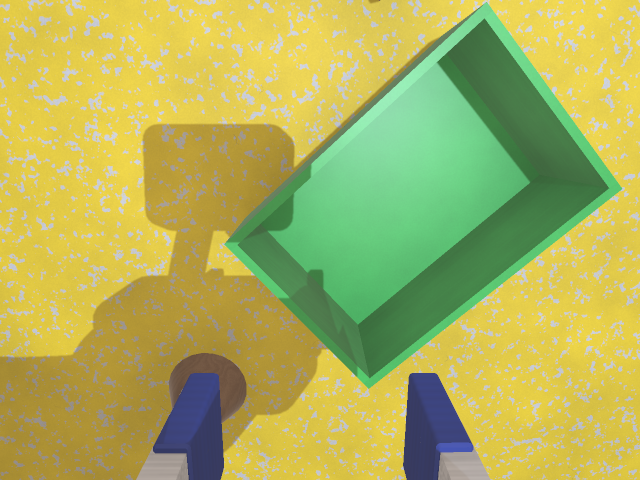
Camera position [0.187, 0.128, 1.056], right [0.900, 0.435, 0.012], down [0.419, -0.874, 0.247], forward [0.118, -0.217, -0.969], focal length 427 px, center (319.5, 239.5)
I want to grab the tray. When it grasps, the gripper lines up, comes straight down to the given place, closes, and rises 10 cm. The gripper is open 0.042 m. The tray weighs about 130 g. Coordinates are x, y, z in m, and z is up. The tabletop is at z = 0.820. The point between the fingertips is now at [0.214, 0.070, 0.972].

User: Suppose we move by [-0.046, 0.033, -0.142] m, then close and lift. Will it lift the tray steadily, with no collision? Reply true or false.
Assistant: false
